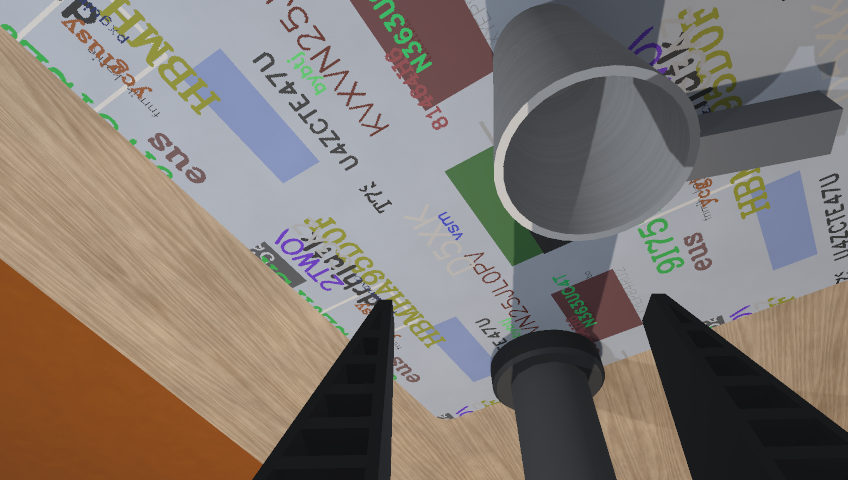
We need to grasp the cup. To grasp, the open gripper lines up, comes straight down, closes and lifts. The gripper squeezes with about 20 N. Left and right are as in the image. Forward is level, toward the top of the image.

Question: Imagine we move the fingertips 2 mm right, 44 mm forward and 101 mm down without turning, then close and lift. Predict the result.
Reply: The fingers miss it, and close on air.
